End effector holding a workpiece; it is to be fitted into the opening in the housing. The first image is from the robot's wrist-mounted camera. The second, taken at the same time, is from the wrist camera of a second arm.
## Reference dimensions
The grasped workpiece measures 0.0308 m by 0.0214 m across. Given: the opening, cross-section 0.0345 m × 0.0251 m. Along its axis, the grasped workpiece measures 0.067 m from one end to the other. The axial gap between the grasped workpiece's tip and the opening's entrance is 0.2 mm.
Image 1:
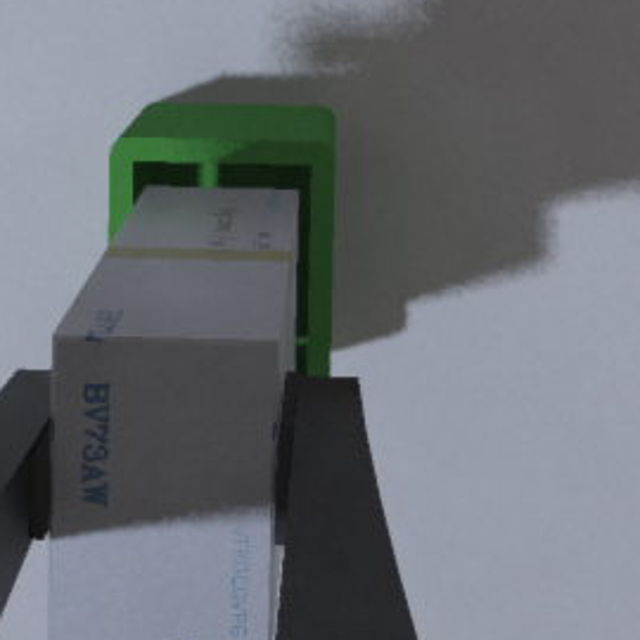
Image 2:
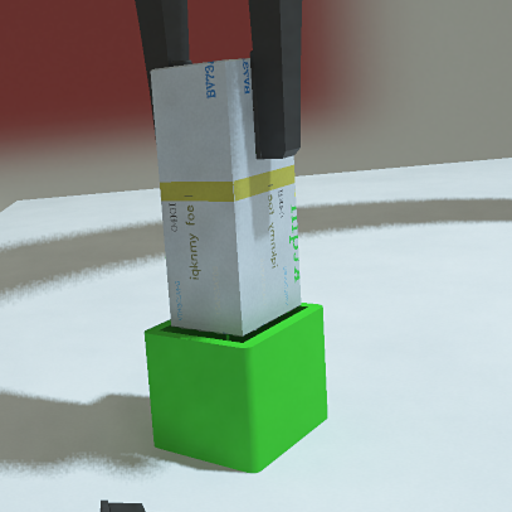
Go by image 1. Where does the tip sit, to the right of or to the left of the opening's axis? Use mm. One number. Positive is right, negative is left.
0.5

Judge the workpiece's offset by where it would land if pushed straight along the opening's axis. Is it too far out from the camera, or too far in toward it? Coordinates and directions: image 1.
Too far out from the camera, 1.5 mm.

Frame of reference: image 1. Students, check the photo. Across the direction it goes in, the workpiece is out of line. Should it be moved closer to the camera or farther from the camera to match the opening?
Closer
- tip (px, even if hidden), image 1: (220,295)
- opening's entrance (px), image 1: (219,284)
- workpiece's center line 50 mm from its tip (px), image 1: (181,432)
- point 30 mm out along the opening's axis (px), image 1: (199,355)
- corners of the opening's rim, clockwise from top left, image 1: (133,161), (311,165), (306,407), (128,403)
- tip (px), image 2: (237,316)
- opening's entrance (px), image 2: (234,318)
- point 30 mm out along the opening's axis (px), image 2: (227,207)
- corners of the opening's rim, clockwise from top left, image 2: (158,330), (228,298), (308,306), (242,343)
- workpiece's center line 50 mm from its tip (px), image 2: (225,128)
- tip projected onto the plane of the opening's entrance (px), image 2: (237,316)
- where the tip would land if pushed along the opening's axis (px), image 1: (220,295)
